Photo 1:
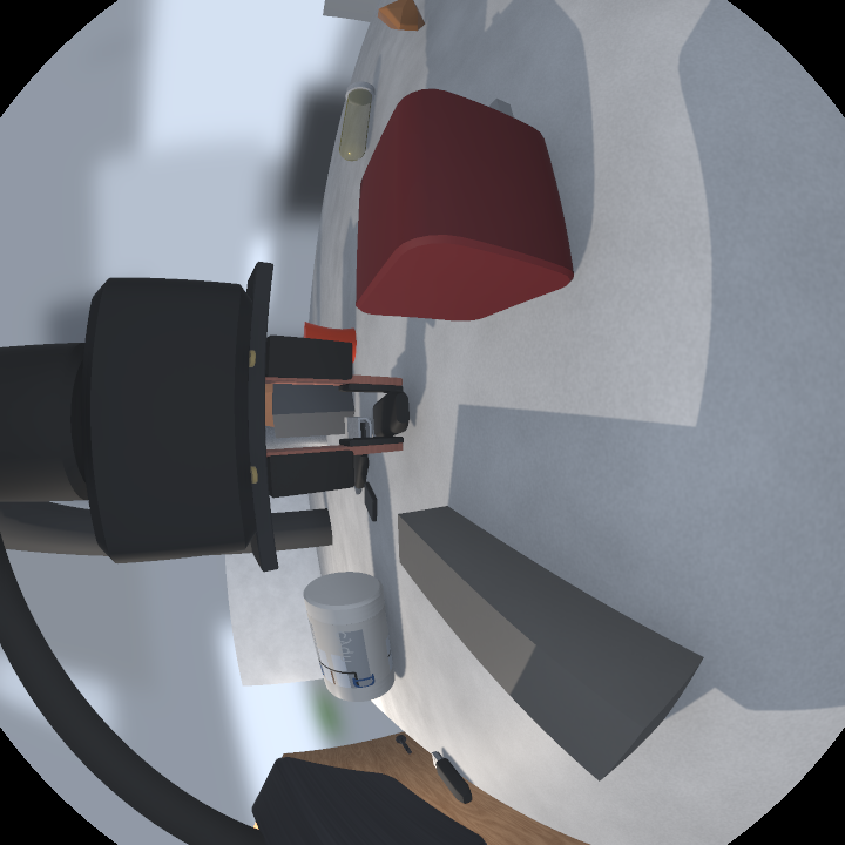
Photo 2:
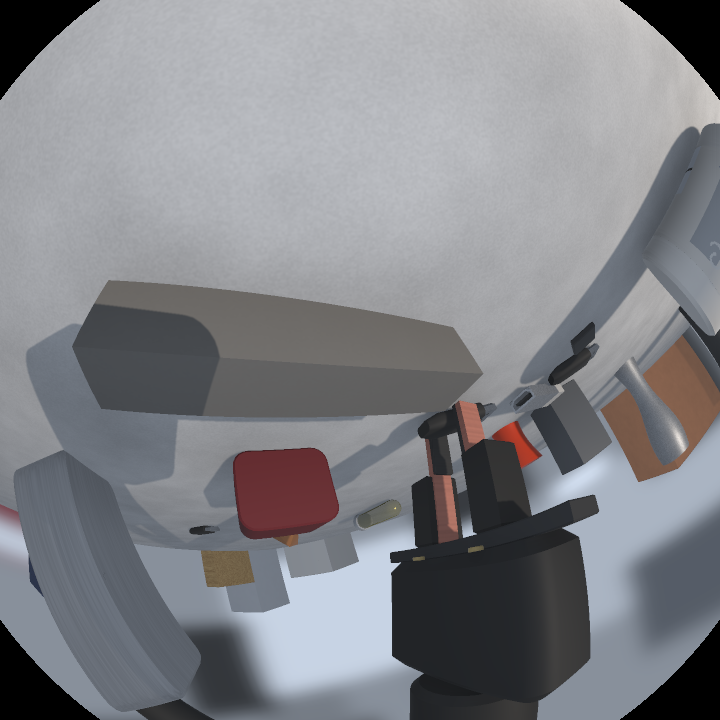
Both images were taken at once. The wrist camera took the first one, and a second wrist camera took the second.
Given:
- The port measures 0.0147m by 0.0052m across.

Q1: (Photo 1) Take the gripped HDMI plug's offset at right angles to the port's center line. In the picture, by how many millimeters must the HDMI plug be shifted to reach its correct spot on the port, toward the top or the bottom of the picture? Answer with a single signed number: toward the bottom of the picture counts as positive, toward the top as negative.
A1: +6.0 mm

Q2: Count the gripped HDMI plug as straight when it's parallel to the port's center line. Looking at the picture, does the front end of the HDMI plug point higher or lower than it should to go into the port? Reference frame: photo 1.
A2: lower

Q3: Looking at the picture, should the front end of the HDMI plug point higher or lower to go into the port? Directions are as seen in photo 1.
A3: higher
